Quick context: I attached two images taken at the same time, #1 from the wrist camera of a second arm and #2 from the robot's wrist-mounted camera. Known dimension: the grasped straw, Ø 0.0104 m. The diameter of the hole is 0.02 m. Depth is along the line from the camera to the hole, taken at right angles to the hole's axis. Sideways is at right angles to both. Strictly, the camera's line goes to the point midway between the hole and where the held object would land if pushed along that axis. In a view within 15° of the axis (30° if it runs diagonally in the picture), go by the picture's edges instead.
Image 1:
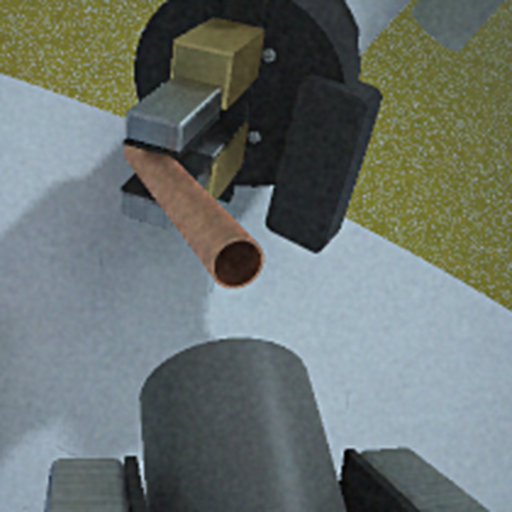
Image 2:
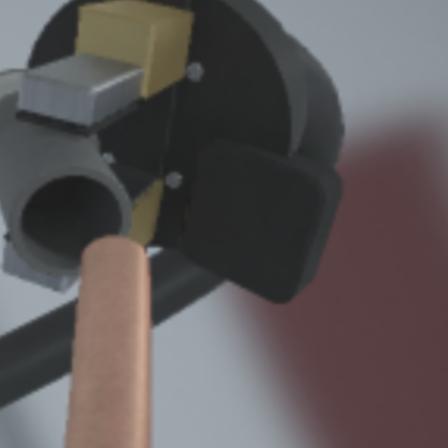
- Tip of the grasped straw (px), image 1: (237, 263)
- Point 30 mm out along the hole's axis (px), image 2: (111, 306)
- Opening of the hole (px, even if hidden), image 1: (224, 394)
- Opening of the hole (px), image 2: (71, 223)
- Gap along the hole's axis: 29.9 mm
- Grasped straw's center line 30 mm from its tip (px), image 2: (110, 408)
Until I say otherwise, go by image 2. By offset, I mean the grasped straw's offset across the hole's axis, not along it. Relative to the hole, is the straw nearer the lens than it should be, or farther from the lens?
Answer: Nearer
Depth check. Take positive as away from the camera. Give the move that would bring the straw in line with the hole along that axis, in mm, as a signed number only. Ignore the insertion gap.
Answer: +6.5
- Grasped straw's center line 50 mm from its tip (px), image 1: (166, 179)
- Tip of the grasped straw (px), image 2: (114, 264)
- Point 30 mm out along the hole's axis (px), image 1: (198, 259)
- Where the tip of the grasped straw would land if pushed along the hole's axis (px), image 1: (272, 396)
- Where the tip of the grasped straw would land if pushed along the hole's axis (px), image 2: (72, 188)
